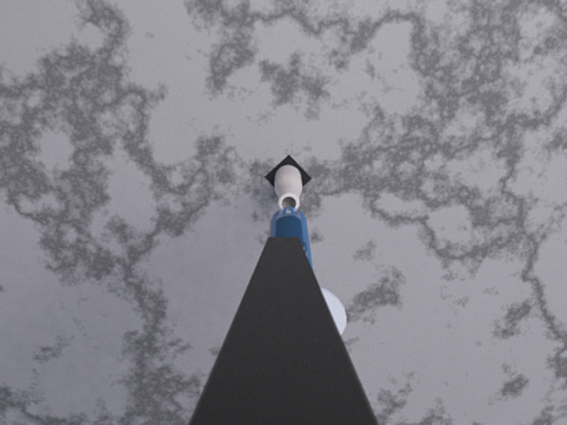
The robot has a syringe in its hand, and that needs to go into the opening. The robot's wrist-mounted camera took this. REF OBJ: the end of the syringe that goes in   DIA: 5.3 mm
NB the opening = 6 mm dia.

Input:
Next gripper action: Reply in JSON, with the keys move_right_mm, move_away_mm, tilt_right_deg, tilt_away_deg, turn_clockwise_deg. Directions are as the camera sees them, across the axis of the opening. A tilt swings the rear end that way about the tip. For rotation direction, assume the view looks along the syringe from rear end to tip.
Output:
{"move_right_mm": 0.2, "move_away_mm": -0.2, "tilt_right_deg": 0, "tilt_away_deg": 0, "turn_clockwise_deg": 0}
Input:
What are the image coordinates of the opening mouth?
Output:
(288, 203)
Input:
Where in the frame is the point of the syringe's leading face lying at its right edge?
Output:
(294, 210)
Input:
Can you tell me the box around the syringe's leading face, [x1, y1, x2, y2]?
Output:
[283, 205, 294, 216]
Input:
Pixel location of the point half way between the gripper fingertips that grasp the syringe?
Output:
(283, 276)
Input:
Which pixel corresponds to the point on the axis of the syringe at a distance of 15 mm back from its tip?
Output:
(288, 224)
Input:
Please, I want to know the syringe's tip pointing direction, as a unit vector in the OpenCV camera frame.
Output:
[0.00, -0.32, 0.95]
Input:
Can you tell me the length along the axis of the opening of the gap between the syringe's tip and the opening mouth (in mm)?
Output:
9.4 mm
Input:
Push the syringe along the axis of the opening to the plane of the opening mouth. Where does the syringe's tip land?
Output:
(288, 203)
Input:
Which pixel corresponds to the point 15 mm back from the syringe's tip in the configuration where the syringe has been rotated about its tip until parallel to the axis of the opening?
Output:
(288, 224)
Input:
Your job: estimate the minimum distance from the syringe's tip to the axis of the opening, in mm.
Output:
0.3 mm
